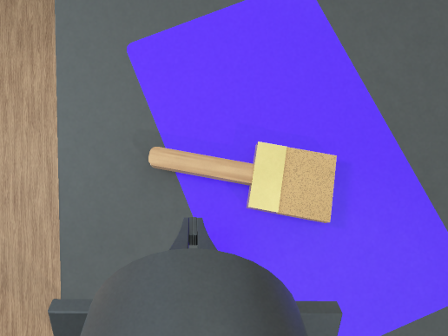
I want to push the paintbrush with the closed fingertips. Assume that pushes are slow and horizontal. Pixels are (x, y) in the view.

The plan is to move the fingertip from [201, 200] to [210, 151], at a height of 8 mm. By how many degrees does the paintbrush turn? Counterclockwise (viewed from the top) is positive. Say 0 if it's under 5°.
-17
